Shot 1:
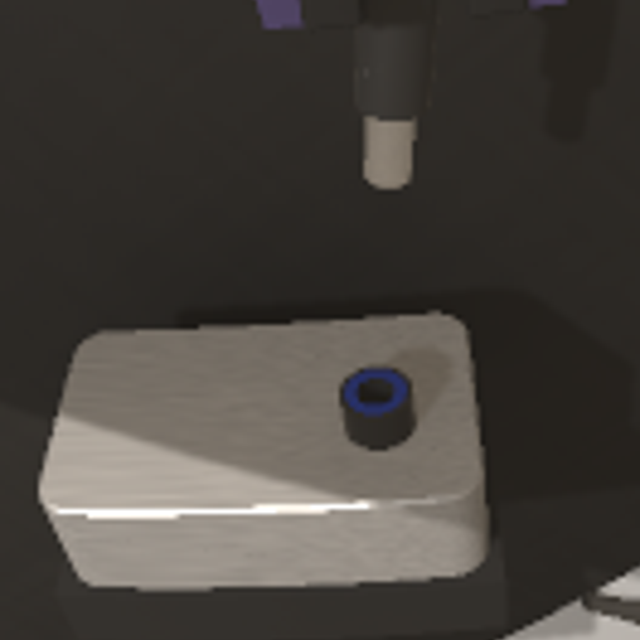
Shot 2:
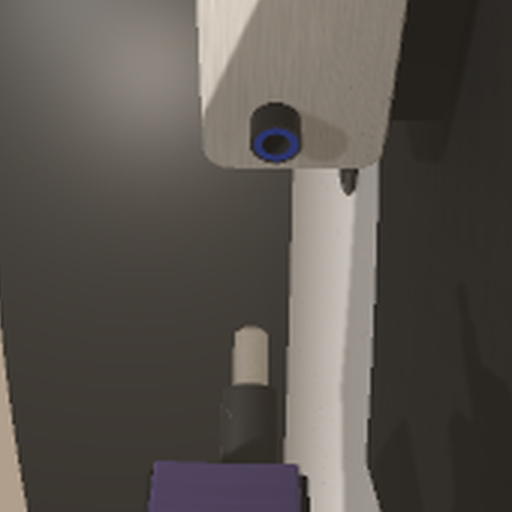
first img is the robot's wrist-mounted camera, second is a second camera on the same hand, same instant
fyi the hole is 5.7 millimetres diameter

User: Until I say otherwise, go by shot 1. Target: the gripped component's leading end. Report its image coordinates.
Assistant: [387, 179]

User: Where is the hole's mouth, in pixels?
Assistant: [375, 391]

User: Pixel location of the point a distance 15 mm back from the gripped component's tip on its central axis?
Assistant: [394, 70]

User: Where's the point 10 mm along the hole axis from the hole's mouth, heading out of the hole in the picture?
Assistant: [368, 342]

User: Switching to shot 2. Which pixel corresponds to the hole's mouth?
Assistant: [276, 144]

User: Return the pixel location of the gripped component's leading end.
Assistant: [251, 331]

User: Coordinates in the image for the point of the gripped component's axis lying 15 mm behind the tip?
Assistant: [249, 415]

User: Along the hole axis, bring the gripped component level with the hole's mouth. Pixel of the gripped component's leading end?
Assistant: [254, 163]

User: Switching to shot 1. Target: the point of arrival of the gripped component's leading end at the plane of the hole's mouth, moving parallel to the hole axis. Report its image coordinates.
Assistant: [413, 410]

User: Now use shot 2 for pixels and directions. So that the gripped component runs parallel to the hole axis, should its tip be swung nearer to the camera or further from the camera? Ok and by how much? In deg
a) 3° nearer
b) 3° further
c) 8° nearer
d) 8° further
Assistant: d

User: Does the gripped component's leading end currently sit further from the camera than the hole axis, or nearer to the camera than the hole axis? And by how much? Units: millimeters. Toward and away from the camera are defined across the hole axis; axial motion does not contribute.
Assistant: 5 mm further

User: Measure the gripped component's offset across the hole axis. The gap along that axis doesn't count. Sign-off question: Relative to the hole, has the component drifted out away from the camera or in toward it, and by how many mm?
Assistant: Out away from the camera, 5 mm

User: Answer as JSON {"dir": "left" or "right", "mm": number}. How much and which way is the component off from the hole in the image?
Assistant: {"dir": "left", "mm": 4}

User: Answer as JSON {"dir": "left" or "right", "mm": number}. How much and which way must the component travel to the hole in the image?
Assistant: {"dir": "right", "mm": 4}

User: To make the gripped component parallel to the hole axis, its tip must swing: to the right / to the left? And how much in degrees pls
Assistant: 0°

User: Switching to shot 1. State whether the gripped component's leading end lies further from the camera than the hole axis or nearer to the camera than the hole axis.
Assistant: nearer
